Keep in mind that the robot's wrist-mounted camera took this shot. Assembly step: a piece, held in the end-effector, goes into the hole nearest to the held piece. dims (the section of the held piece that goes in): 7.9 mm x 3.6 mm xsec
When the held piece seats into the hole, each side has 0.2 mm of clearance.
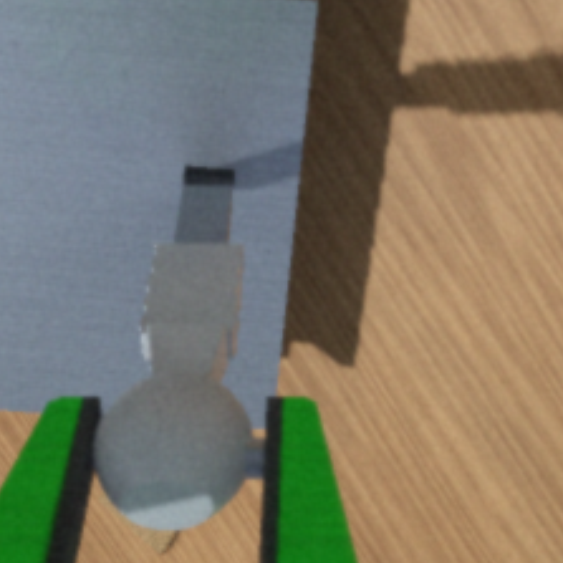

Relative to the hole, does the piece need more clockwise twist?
Yes.
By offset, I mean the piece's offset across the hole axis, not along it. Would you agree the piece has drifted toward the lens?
No
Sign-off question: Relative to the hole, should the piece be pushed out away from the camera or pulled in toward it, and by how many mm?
In toward the camera, 2 mm
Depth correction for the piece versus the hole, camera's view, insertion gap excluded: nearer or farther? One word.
nearer
